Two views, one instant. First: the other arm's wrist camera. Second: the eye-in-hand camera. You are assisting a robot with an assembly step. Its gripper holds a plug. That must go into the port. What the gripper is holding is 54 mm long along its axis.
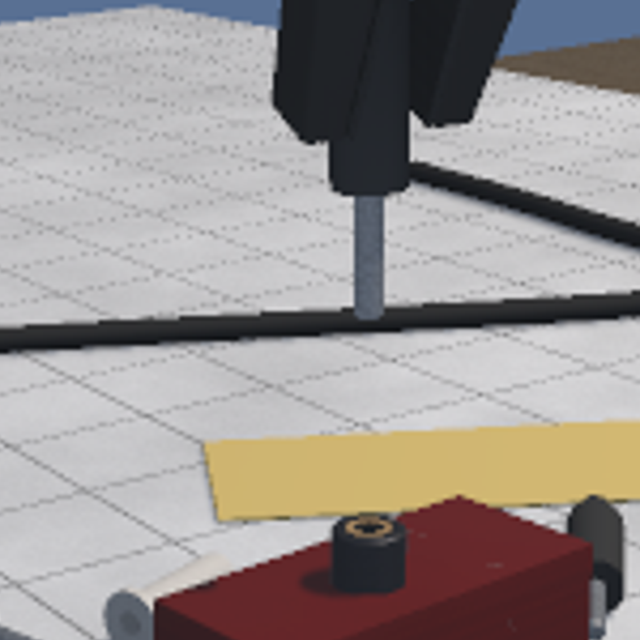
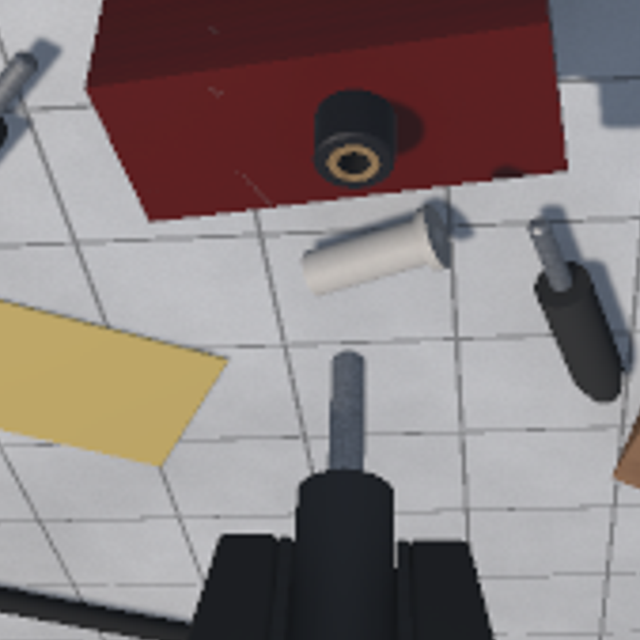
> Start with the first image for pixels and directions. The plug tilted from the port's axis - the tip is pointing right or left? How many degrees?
0°

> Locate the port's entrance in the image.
[368, 527]

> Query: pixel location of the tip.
[368, 318]

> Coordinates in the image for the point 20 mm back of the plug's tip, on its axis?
[369, 173]

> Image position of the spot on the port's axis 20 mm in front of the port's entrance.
[369, 394]

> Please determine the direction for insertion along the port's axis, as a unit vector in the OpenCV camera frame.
[0.04, 0.92, 0.38]

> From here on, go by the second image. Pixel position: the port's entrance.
[353, 163]

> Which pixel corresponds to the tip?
[349, 357]

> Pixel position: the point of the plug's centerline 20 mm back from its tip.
[344, 510]

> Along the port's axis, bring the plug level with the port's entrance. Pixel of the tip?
[354, 163]

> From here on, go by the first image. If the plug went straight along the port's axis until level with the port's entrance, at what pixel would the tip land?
[368, 527]
